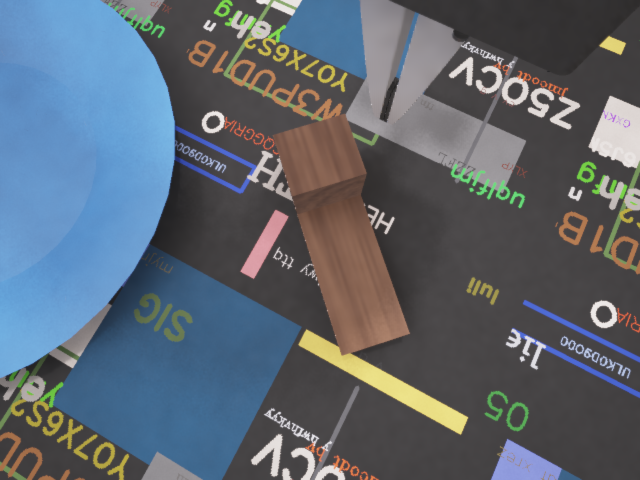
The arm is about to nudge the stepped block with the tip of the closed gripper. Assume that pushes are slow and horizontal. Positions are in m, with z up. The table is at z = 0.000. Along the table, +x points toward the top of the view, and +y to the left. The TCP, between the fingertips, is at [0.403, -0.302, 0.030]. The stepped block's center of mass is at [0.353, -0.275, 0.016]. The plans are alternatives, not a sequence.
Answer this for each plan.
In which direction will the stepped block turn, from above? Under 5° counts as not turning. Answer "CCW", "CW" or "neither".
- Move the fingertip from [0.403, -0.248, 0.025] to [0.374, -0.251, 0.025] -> CCW
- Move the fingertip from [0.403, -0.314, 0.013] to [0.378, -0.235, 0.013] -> CCW
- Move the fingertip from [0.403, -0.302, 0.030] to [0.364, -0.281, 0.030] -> CCW
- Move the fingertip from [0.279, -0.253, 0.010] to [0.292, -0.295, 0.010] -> CCW
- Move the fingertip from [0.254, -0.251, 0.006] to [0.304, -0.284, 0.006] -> CCW
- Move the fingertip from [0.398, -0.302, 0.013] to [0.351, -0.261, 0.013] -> CCW
